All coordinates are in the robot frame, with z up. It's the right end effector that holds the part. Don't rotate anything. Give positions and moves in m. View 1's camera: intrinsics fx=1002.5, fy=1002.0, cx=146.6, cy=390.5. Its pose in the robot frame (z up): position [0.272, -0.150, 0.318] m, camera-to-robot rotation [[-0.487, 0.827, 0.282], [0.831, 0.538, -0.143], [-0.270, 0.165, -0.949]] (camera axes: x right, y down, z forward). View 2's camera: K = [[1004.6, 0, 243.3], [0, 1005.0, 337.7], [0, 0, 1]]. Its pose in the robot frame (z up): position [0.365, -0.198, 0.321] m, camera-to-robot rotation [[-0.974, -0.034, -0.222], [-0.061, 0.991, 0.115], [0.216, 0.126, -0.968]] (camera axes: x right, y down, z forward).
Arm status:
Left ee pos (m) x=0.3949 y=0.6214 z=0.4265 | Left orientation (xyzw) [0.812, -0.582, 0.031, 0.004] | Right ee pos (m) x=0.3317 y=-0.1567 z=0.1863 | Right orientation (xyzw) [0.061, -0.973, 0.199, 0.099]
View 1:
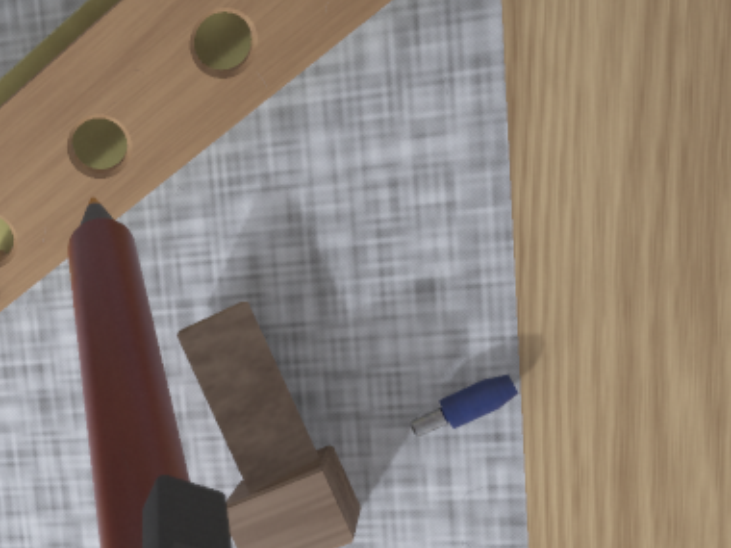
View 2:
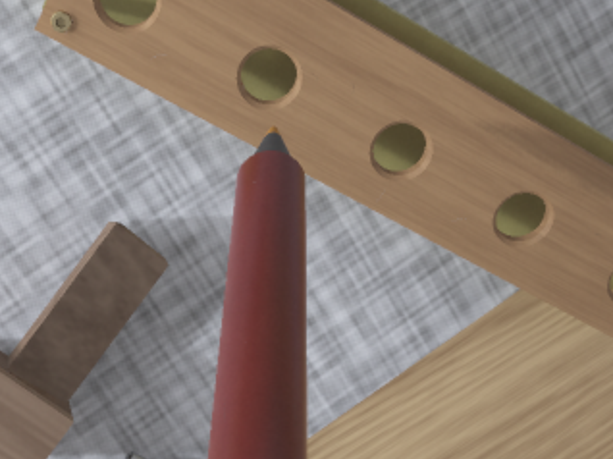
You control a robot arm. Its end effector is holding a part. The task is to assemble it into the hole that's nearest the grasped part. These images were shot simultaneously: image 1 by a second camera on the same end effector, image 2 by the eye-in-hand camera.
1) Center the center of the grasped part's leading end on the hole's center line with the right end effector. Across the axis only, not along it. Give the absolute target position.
x=0.3315 y=-0.1567 z=0.1863
